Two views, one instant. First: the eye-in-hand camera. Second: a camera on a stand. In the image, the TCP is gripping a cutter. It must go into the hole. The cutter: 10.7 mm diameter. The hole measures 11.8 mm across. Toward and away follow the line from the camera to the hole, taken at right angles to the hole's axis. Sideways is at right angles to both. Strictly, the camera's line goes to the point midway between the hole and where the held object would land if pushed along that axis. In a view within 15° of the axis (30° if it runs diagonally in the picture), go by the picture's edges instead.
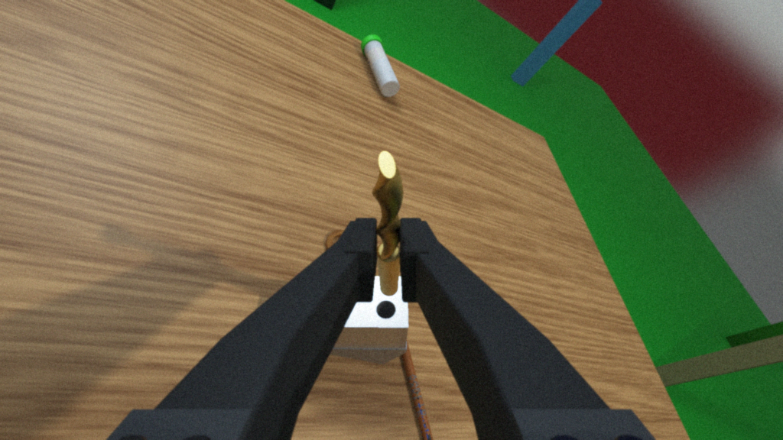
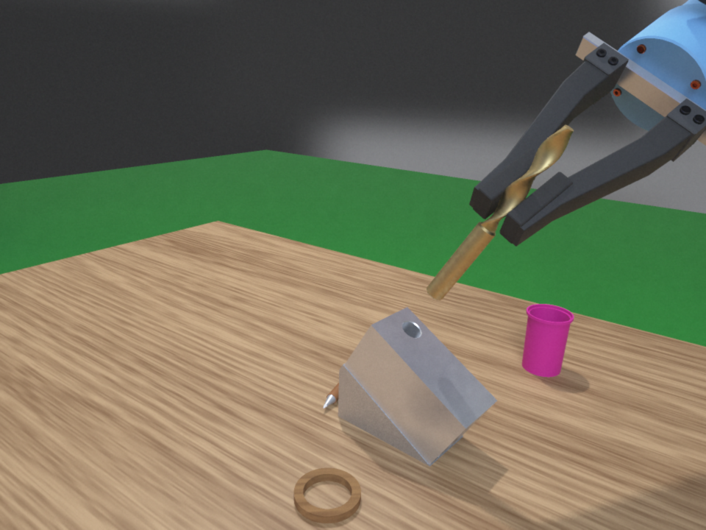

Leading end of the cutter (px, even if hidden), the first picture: (389, 288)
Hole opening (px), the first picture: (385, 309)
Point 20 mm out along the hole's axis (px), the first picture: (385, 294)
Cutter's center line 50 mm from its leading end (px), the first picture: (388, 249)
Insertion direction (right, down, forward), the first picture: [-0.01, 0.62, 0.78]
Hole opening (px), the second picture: (411, 329)
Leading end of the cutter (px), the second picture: (433, 294)
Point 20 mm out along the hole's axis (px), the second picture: (428, 306)
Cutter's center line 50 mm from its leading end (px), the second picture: (489, 225)
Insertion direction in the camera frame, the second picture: [-0.41, 0.70, 0.59]
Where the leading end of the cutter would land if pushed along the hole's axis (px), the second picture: (409, 326)
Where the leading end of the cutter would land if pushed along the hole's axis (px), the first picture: (389, 309)
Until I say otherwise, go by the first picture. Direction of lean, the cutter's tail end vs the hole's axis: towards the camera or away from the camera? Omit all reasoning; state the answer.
Towards
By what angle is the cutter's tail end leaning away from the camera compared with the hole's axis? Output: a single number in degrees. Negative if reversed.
-8
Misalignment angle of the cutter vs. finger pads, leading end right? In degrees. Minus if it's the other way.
0
